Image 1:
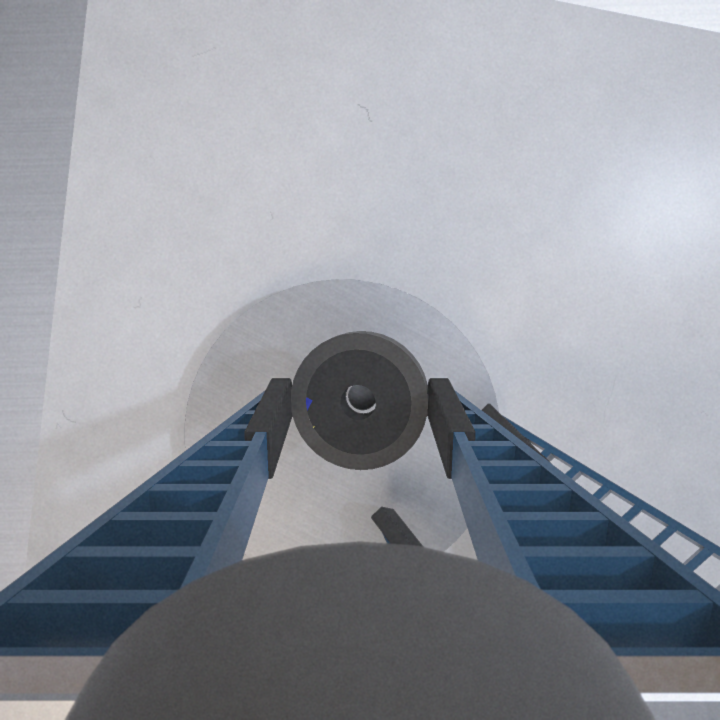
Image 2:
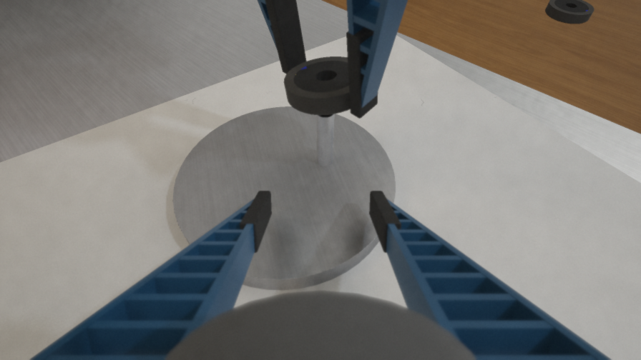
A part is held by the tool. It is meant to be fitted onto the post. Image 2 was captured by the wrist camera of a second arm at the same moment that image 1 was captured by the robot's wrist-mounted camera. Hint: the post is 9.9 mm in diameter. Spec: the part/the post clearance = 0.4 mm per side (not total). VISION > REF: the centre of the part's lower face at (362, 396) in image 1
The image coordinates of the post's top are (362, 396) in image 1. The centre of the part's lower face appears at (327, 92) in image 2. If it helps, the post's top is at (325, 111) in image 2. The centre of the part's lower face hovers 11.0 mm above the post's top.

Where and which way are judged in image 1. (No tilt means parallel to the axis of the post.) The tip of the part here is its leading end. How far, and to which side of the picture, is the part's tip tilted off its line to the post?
9° to the right

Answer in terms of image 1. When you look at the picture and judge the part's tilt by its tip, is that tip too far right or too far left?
The tip is too far right.

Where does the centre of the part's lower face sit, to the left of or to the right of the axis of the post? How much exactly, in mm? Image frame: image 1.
0 mm

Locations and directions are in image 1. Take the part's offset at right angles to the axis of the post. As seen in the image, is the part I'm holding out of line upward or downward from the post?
upward

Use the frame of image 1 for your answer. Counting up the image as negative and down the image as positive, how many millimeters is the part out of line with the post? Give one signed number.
-2 mm
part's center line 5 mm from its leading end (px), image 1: (360, 399)
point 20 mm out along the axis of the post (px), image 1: (363, 408)
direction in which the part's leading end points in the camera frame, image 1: [0.16, -0.12, 0.98]
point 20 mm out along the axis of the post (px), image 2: (325, 79)
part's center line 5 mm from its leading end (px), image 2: (326, 84)
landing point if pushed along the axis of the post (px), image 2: (327, 109)
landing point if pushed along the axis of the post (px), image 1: (362, 390)

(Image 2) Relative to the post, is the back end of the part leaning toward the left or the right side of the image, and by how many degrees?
Toward the left side, 7 degrees

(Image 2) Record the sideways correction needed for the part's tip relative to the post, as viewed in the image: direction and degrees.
Left, 7°
